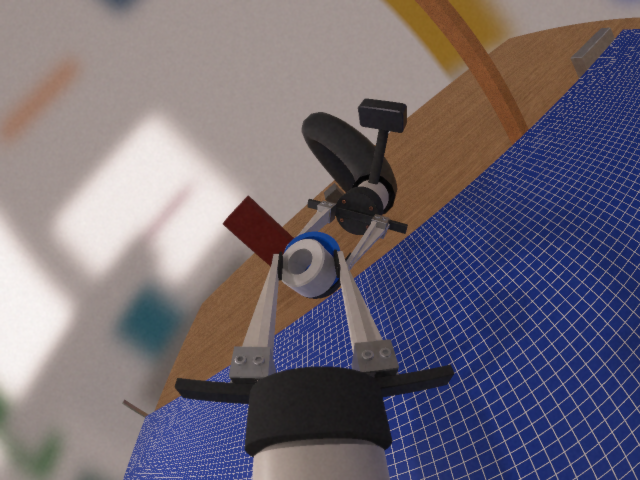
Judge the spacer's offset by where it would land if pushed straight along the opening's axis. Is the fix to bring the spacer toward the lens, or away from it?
Away from the lens, 21 mm.
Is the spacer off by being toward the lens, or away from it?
Toward the lens, 21 mm.
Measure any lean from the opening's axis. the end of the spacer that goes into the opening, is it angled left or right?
right
